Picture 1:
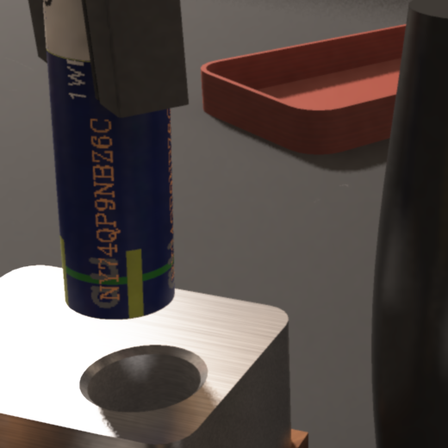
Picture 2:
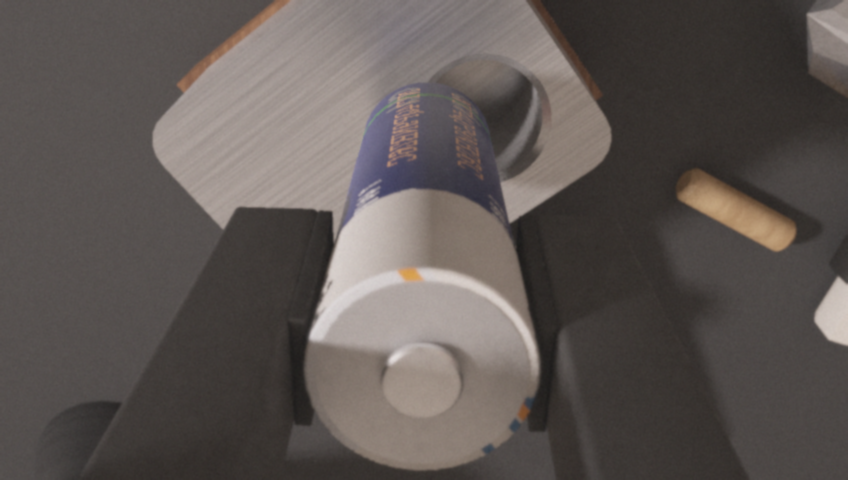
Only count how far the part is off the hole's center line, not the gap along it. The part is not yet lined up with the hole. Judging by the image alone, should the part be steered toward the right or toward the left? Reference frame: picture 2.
Toward the right

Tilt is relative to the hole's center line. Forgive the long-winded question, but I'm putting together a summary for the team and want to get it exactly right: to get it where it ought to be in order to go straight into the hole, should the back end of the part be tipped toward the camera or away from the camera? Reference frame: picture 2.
Away

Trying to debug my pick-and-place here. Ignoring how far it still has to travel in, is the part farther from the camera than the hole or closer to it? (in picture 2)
Closer

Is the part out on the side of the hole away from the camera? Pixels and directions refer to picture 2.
No
